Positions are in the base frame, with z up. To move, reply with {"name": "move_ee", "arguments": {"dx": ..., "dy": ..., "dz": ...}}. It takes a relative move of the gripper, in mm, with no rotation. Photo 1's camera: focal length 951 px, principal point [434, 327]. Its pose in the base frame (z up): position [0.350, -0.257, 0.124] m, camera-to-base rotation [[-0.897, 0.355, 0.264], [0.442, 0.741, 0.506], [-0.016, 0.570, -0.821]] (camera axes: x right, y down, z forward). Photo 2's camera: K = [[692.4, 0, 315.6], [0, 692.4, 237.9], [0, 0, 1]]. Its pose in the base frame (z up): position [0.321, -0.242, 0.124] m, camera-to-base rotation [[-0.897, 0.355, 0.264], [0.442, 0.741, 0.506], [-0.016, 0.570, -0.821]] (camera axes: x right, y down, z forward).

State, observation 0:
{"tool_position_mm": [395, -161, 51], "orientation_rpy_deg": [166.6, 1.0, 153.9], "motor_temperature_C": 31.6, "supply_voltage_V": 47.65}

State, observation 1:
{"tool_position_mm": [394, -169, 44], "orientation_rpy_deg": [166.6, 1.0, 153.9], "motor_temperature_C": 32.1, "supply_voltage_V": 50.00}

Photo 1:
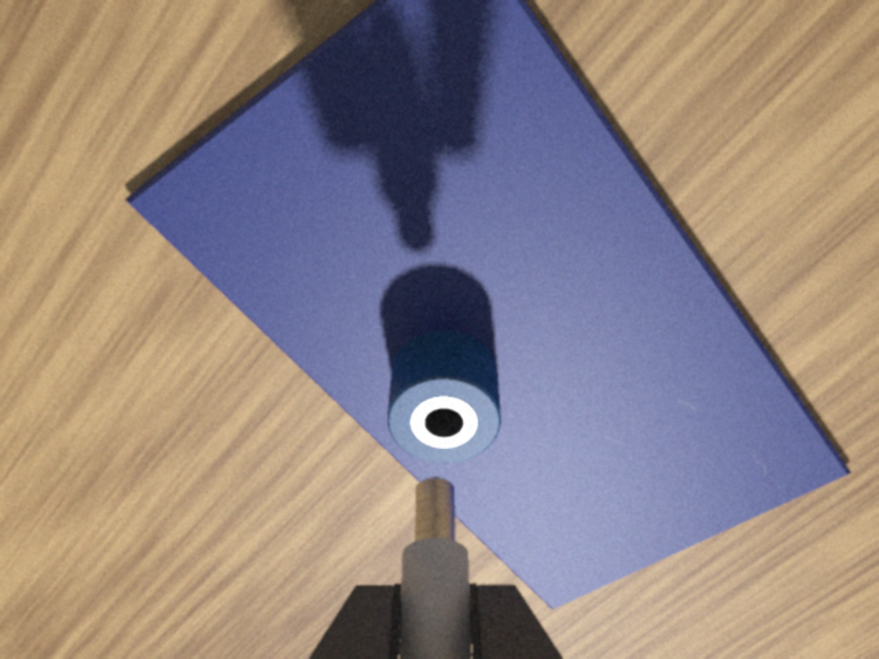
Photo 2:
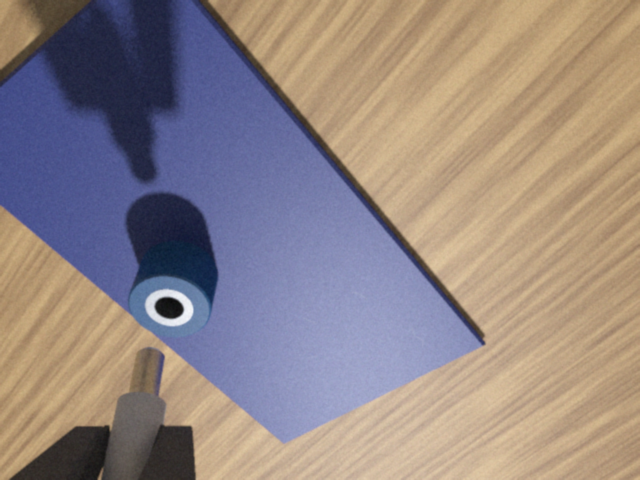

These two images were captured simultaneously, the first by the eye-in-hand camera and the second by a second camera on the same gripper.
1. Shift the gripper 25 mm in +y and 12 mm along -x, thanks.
{"name": "move_ee", "arguments": {"dx": -12, "dy": 25, "dz": 0}}
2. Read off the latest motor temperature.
32.1 C
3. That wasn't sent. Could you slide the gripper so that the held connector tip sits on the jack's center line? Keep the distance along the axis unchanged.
{"name": "move_ee", "arguments": {"dx": -1, "dy": 0, "dz": 0}}
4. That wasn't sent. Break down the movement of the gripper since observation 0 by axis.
[-1, -8, -7]
